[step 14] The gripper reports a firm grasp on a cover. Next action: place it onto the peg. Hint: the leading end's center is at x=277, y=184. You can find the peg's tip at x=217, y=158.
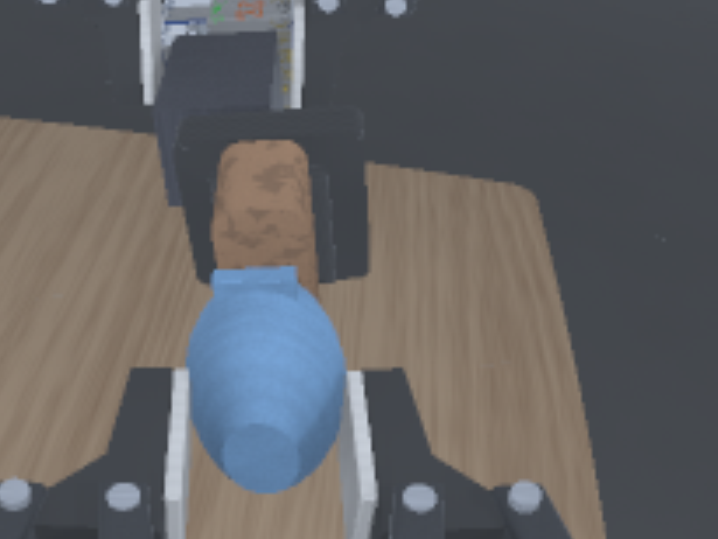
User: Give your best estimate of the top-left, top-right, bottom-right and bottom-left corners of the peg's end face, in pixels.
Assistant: x=152, y=111, x=270, y=105, x=279, y=203, x=168, y=206
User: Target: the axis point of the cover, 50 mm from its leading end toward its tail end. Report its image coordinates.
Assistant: x=268, y=361
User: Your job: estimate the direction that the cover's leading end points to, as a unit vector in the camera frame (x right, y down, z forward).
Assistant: [0.15, -0.65, 0.75]
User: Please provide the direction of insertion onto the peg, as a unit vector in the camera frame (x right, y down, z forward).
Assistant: [0.17, -0.62, 0.77]
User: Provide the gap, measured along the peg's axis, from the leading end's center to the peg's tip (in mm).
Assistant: 9.5 mm
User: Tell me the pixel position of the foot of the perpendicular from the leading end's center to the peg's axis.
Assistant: x=213, y=182
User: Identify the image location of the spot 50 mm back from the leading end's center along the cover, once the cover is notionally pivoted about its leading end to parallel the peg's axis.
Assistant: x=262, y=353
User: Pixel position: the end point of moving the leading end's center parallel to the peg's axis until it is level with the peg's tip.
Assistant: x=279, y=159
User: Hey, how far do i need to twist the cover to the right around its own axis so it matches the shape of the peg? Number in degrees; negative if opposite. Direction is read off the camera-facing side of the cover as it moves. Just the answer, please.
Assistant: 1.5
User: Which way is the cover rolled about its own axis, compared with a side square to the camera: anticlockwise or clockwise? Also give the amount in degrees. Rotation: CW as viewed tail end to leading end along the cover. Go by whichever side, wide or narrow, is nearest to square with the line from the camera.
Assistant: anticlockwise, 7.6°
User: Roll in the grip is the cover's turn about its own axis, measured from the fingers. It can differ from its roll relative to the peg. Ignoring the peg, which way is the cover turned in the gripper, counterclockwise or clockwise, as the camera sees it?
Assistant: It's turned counterclockwise in the gripper.
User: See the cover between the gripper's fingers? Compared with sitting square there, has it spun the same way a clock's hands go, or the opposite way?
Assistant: It has spun the opposite way to a clock's hands, by 7.2°.
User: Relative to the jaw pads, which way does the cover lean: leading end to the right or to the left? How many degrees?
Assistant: right, 3.6°
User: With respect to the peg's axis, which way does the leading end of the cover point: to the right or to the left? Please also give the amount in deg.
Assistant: left, 1.3°
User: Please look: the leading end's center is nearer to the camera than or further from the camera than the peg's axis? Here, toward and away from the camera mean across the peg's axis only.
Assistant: nearer
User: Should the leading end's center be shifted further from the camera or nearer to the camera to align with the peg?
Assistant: further
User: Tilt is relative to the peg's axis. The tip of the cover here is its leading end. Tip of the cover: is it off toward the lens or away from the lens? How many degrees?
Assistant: Toward the lens, 1.8°
